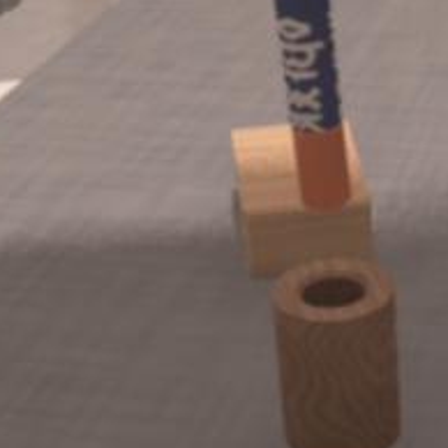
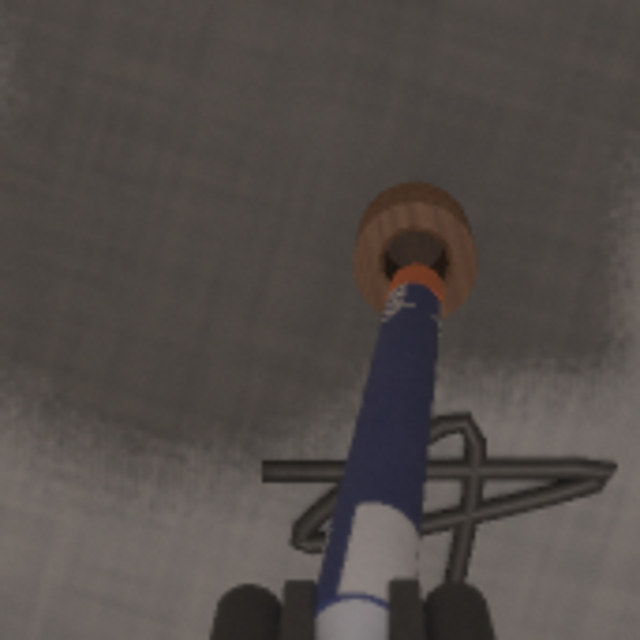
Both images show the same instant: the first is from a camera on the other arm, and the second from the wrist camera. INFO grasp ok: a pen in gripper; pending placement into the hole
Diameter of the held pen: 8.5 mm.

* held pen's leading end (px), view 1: (326, 202)
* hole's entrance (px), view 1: (332, 288)
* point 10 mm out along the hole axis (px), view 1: (329, 237)
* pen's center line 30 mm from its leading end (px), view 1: (305, 30)
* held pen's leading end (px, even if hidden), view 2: (416, 289)
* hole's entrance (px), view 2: (415, 264)
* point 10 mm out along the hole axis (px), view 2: (416, 274)
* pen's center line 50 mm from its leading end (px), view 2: (402, 371)
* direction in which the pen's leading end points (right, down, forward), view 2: [0.08, -0.03, 1.00]
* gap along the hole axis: 17 mm
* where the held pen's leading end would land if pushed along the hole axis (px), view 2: (415, 270)
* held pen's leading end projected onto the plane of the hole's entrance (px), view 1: (333, 291)

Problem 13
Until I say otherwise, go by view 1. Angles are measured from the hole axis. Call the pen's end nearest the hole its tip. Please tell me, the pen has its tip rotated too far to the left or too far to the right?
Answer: Too far to the right.

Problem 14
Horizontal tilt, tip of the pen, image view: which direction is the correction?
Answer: Left

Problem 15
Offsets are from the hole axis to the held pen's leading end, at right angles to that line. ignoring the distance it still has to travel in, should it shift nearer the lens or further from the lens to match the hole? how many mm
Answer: further from the lens, 1 mm

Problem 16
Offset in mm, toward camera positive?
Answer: 1 mm

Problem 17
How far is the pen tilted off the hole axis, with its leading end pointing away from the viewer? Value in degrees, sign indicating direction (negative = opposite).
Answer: +1.5
